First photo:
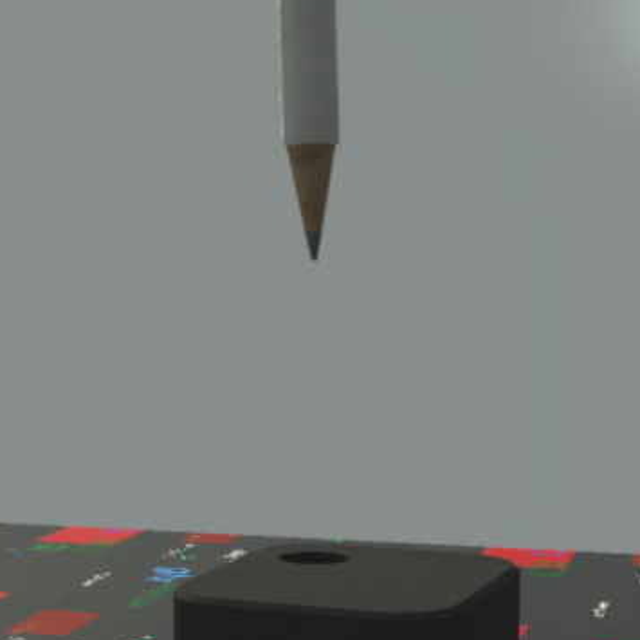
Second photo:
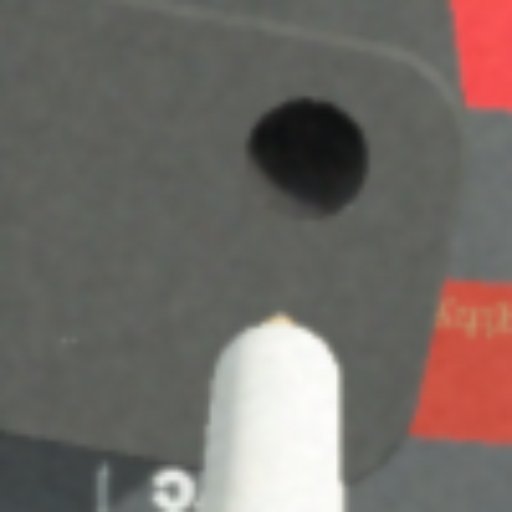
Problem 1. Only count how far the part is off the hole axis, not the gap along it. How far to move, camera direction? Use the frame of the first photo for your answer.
2 mm away from the camera.
